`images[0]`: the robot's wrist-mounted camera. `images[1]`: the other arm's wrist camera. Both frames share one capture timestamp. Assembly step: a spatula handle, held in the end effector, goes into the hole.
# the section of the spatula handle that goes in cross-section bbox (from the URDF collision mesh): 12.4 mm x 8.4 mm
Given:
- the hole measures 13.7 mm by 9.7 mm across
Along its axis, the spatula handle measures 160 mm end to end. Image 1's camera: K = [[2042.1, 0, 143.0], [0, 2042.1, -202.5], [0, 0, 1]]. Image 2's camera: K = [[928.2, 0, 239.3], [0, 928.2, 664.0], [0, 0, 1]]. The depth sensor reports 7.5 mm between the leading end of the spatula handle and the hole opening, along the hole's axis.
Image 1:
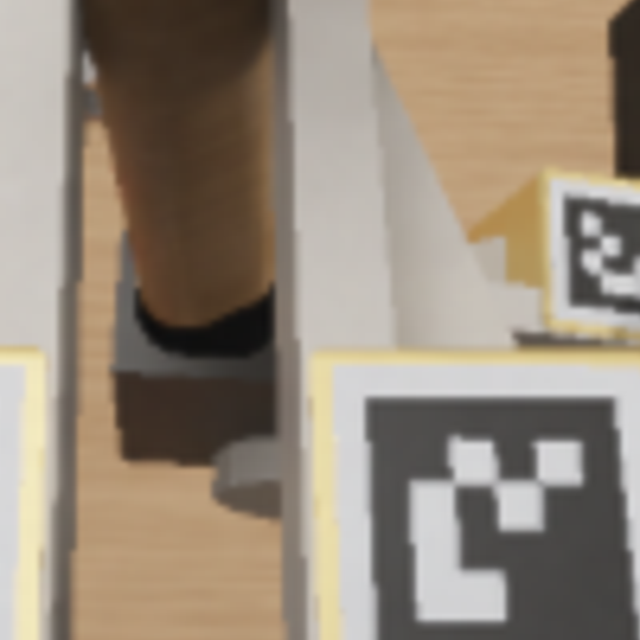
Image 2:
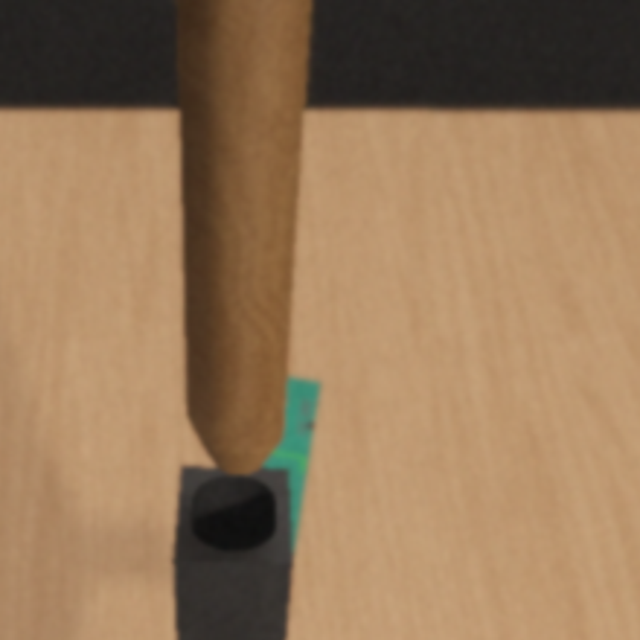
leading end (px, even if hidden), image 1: (209, 283)
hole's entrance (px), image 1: (208, 305)
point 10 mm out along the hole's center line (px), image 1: (210, 272)
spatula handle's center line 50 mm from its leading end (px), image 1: (184, 62)
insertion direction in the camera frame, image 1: [0.01, 0.50, 0.87]
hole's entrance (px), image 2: (233, 511)
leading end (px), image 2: (233, 455)
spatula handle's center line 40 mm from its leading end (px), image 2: (242, 3)
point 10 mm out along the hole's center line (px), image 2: (235, 436)
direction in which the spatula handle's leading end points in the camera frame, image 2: [-0.02, 0.71, 0.71]
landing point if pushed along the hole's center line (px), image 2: (232, 511)
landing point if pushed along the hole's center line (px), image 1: (208, 307)
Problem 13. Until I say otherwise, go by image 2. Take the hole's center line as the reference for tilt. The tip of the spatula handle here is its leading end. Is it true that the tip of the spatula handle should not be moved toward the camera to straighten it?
Yes
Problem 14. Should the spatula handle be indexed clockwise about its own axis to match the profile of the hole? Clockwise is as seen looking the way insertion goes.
yes
